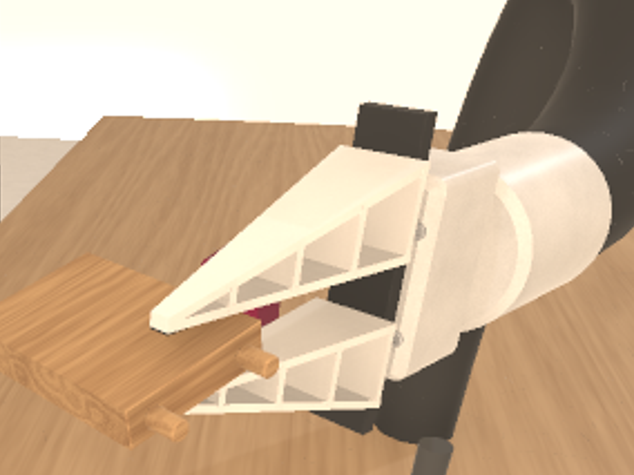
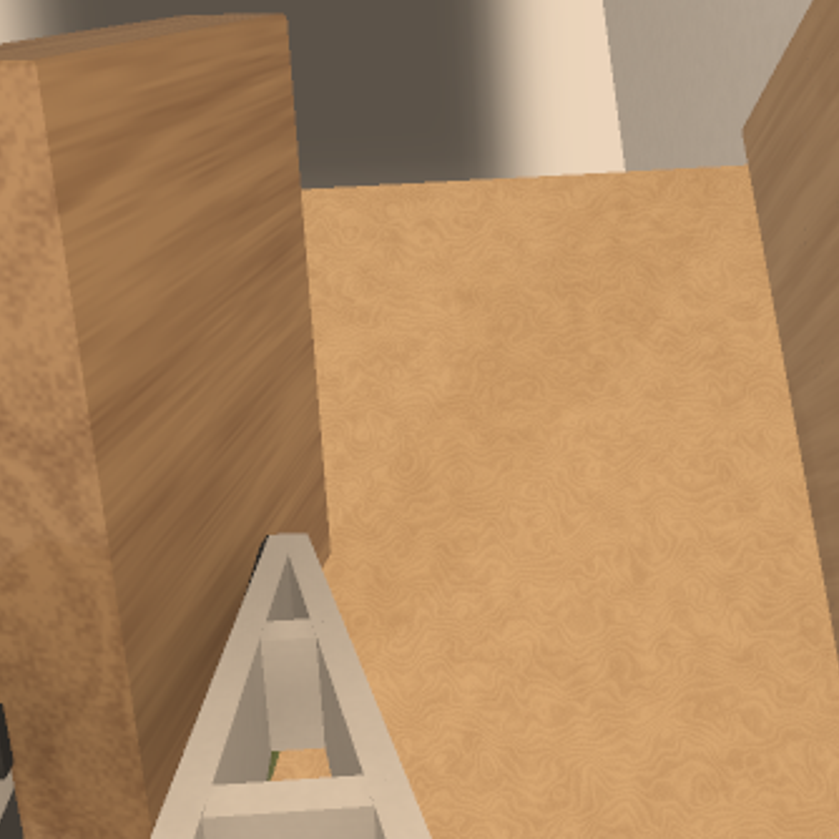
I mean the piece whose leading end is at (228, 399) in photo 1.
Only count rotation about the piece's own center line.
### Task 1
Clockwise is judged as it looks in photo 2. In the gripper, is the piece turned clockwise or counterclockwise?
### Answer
Clockwise
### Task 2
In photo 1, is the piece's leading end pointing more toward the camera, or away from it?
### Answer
Toward
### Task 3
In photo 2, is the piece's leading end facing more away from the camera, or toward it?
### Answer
Away
